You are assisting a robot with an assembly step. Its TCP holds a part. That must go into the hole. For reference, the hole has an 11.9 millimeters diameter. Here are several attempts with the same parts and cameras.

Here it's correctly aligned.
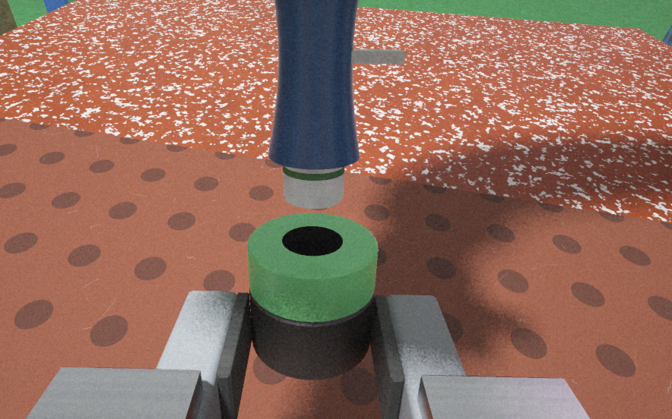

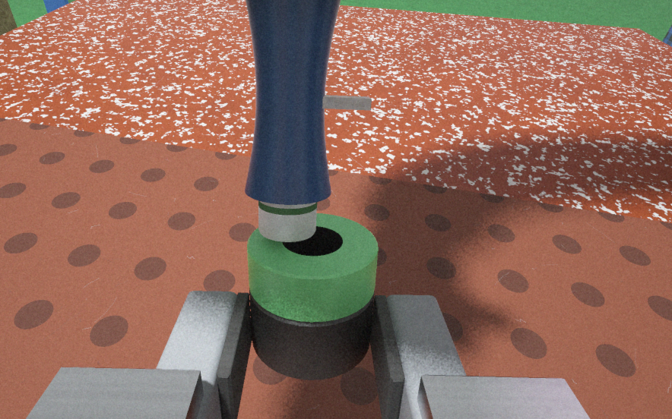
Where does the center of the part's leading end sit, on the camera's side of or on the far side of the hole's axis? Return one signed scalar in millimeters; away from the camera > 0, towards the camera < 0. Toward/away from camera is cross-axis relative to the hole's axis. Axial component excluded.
1.1
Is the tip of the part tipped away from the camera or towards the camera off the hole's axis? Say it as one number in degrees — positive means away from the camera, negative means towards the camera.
-5
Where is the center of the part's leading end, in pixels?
[287, 230]
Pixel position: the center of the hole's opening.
[312, 240]
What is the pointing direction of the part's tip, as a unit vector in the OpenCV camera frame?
[-0.04, 0.95, 0.30]

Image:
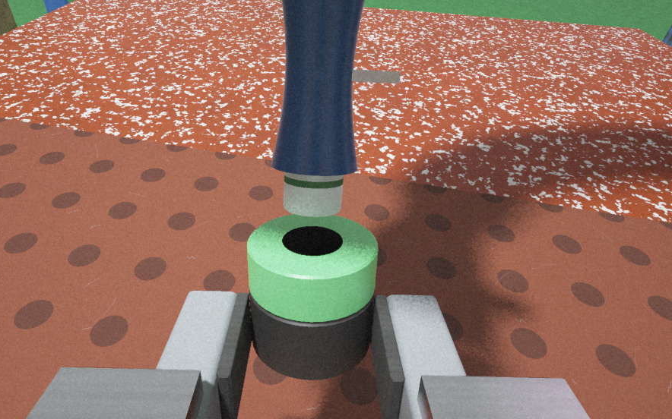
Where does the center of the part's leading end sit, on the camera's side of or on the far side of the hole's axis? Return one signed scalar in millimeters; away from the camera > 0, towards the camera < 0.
1.9
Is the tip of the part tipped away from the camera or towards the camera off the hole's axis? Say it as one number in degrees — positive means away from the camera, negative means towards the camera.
-8
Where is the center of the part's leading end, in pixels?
[312, 208]
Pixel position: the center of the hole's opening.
[312, 240]
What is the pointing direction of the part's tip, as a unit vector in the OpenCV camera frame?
[-0.05, 0.97, 0.25]
